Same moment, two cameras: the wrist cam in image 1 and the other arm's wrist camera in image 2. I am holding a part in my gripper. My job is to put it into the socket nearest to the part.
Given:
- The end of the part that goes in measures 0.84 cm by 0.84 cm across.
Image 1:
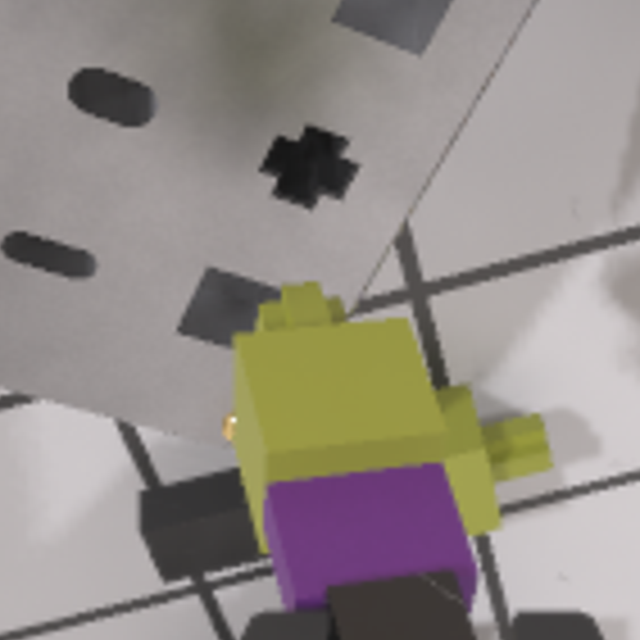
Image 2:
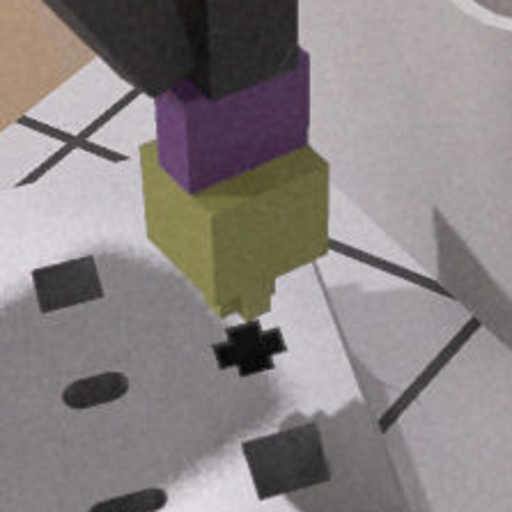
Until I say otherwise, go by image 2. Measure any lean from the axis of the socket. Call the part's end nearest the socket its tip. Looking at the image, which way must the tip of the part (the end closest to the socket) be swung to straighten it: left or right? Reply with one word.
right
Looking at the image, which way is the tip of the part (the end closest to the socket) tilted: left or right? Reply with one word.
left
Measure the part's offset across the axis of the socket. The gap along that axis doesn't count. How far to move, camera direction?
6 mm away from the camera.
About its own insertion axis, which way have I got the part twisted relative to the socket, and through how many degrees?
Counterclockwise, through 21 degrees.
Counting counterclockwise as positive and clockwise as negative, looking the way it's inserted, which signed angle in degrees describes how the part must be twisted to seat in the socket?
-21°
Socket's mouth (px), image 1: [309, 168]
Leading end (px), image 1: [297, 312]
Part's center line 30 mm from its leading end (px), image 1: [367, 547]
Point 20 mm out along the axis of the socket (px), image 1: [324, 298]
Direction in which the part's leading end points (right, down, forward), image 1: [-0.25, -0.83, 0.50]
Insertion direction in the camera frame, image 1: [-0.11, -0.81, 0.57]
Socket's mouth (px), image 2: [249, 348]
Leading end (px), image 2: [239, 298]
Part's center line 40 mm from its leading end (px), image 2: [231, 40]
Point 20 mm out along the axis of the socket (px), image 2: [222, 244]
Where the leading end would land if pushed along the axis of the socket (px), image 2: [260, 378]
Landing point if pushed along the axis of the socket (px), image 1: [287, 211]
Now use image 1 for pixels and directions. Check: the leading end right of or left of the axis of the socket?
Left
